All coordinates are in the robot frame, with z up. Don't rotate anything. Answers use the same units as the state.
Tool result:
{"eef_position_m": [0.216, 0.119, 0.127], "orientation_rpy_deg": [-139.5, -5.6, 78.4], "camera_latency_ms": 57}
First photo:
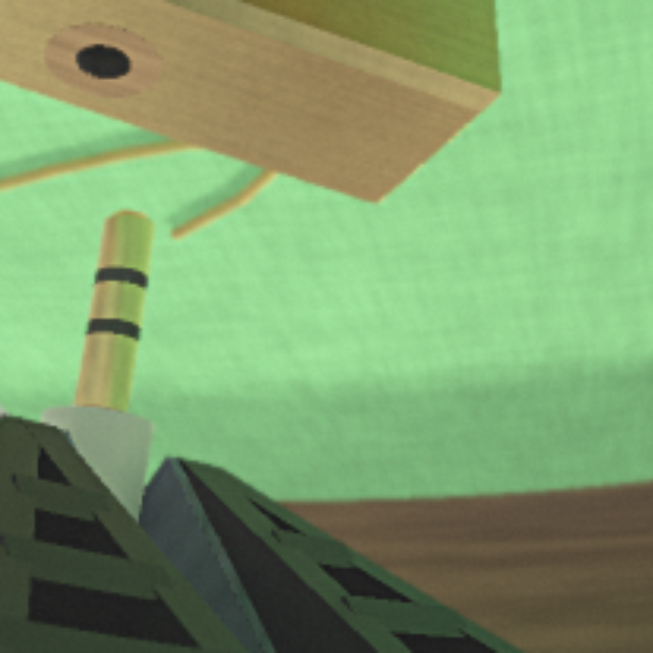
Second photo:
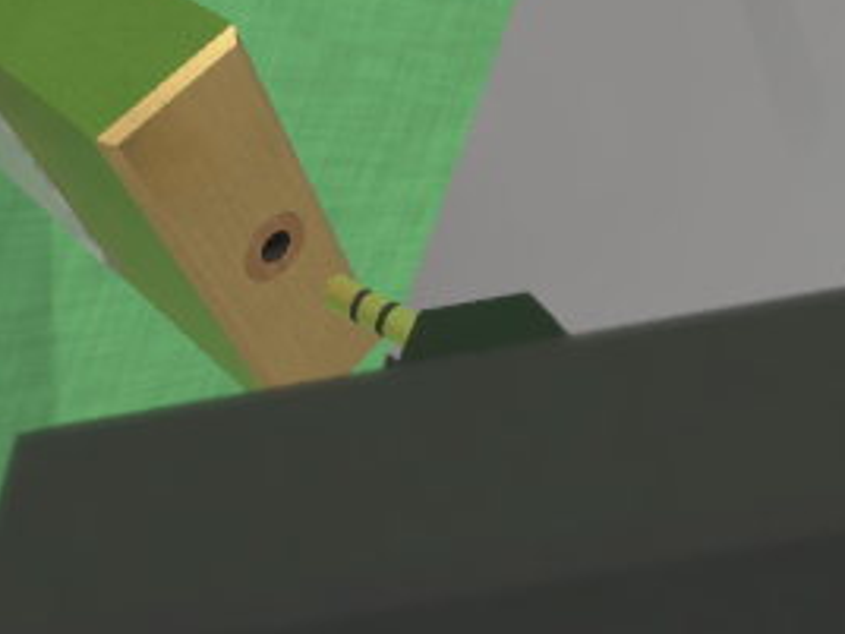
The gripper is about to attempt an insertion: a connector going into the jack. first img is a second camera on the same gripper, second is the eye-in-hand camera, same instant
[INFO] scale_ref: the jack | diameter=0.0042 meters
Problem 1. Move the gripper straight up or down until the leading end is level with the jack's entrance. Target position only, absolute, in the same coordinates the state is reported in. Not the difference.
[0.216, 0.119, 0.115]
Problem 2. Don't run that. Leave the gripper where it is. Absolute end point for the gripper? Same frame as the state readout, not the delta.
[0.216, 0.119, 0.127]
